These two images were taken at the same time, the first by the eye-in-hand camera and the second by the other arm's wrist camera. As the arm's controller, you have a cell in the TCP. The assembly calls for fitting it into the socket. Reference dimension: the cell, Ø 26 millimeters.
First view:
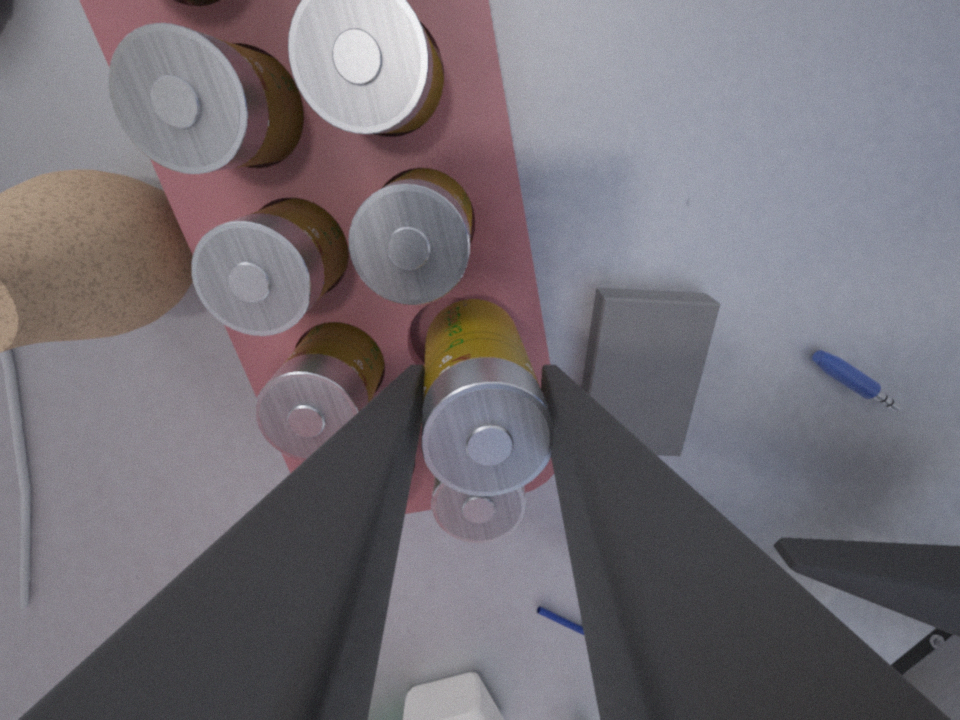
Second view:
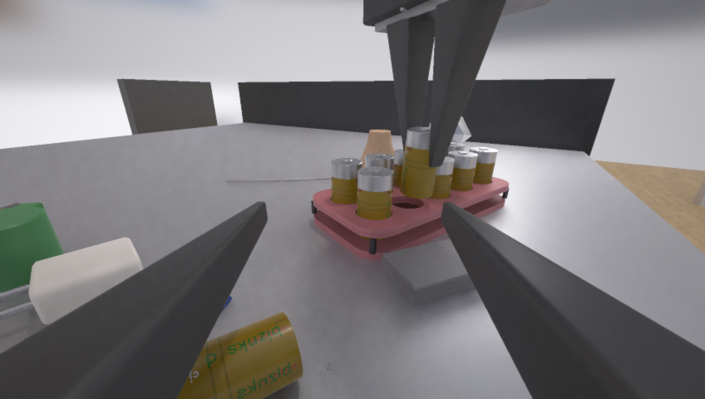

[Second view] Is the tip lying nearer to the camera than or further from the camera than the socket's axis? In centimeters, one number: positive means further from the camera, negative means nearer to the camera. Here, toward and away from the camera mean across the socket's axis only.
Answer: -0.21
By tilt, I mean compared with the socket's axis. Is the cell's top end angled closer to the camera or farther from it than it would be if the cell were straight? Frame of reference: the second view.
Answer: It's angled closer to the camera.
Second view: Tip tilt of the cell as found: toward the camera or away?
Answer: As found, the tip is tilted 3° away from the camera.
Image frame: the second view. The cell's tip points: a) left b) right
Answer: a
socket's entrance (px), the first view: (453, 342)
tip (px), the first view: (472, 342)
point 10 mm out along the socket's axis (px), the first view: (452, 355)
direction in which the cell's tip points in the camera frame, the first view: [-0.08, -0.41, 0.91]
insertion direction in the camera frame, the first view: [0.00, -0.41, 0.91]
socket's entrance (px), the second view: (406, 202)
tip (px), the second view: (415, 192)
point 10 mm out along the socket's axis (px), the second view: (407, 190)
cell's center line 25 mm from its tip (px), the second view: (420, 162)
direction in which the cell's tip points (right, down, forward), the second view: [-0.04, 0.90, 0.43]
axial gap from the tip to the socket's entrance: 1.00 cm
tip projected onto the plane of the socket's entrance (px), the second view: (414, 203)
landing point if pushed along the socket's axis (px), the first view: (472, 330)
